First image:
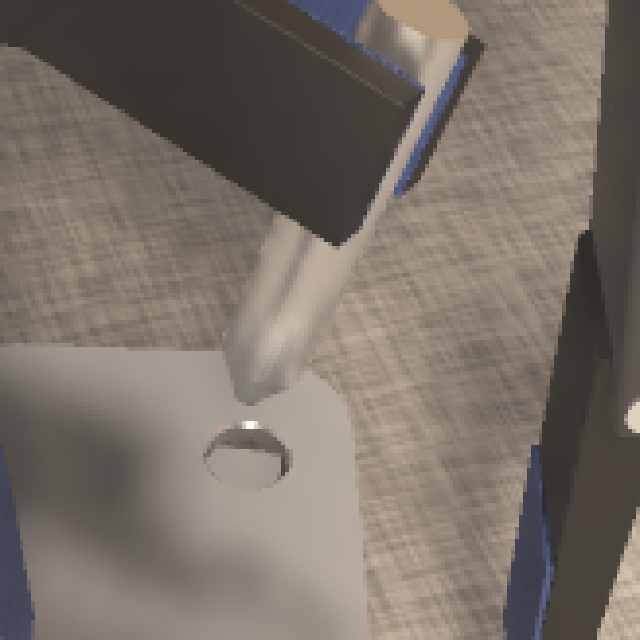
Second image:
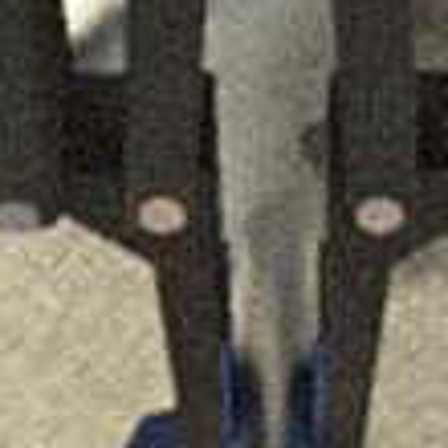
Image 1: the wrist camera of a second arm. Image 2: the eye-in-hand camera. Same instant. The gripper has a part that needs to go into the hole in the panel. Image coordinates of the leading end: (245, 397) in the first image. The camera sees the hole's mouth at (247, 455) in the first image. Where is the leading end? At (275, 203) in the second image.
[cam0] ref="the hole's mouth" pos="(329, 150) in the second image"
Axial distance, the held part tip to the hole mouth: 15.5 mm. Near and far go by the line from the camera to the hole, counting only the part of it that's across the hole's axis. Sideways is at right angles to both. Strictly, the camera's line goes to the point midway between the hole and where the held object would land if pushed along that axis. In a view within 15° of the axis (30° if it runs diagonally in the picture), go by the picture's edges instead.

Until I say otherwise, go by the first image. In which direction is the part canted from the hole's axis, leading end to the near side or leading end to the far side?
Near side
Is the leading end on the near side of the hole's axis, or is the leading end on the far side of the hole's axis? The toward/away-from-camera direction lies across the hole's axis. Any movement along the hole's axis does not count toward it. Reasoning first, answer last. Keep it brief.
The first image: leading end at (245, 397), hole at (247, 455)
The second image: leading end at (275, 203), hole at (329, 150)
Let g be the gap along the axis, d the offset away from the first image's camera, and s the offset to the right in the first image
s ≈ -1.0 mm
In the first image it looks 7.0 mm out along the axis: 0.68 g + 0.74 d = 7.0
In the second image it looks 10.6 mm out along the axis: 0.54 g - 0.6 d + 0.59 s = 10.6
Solving: g = 15.5 mm, d = -4.7 mm
=> Near side
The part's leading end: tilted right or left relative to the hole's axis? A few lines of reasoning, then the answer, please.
Leading end at (245, 397)
50 mm back along its center line: (415, 23)
If it were straight, that would be at (281, 30)
The difference has a component of 133.9 px right
At about 10.05 px/mm, that's 133.9 / 10.05 = 13.3 mm
Its back end leans asin(13.3 / 50) = 15° that way, so its leading end points left
=> Left
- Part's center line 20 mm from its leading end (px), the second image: (274, 300)
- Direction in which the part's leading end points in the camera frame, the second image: [0.00, -0.83, 0.56]
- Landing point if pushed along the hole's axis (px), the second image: (300, 153)
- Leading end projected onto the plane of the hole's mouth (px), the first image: (237, 481)
